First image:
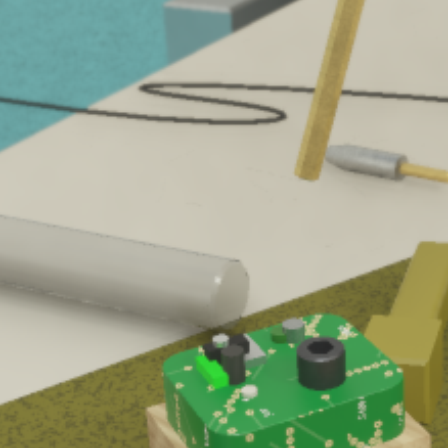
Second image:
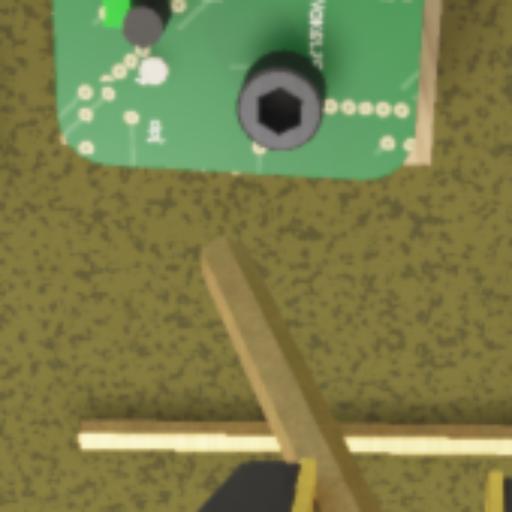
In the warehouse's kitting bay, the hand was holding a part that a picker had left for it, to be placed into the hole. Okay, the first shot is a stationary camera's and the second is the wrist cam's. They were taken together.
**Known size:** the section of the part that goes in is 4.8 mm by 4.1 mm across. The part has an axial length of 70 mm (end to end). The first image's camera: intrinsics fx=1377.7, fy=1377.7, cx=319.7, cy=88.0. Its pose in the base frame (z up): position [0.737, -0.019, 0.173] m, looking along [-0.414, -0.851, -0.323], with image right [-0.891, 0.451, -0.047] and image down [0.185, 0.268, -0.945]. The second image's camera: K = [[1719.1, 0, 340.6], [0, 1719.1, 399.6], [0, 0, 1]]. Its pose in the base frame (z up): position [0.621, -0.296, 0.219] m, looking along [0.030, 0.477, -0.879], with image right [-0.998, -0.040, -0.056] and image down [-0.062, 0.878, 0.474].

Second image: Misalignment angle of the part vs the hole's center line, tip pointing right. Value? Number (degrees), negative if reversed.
-18
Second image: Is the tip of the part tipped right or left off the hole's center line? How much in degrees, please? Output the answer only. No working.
left, 18°
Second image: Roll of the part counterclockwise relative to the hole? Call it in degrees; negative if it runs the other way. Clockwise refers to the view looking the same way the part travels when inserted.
0
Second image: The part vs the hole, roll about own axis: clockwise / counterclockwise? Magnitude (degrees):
0°
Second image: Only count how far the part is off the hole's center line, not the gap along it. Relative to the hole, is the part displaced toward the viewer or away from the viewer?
Away from the viewer
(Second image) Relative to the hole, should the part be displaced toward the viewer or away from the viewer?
Toward the viewer
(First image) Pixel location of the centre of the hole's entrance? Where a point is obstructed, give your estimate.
(320, 347)
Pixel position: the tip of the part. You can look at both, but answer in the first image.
(305, 177)
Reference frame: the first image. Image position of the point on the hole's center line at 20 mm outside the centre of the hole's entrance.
(315, 253)
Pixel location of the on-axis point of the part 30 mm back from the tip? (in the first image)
(346, 21)
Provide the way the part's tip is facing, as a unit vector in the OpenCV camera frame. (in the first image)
[-0.24, 0.95, 0.20]
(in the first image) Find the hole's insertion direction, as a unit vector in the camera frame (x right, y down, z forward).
[0.05, 0.95, 0.32]
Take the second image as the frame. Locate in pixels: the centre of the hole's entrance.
(279, 111)
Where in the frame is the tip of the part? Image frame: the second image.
(223, 257)
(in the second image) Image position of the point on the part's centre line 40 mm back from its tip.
(334, 491)
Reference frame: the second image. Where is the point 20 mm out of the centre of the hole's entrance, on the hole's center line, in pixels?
(261, 176)
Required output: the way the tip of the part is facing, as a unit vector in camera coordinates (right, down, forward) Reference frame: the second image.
[-0.26, -0.49, 0.83]
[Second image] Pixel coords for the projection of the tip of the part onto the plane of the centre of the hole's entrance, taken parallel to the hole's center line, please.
(261, 123)
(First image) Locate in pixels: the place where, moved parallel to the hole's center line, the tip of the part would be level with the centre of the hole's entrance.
(315, 353)
